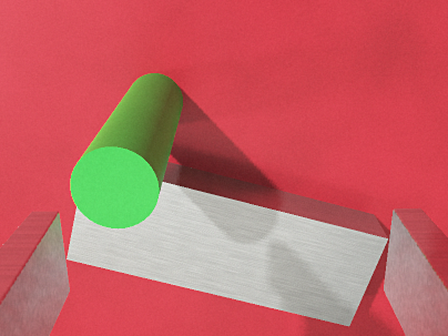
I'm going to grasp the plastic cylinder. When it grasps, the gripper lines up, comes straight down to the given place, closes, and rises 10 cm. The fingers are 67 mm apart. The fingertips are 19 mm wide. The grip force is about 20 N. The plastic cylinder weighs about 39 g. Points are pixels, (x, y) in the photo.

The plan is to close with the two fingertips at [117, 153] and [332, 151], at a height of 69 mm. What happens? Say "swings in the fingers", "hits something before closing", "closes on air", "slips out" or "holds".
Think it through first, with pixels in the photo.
Way in: a finger hits the plastic cylinder at [95, 153].
Answer: hits something before closing
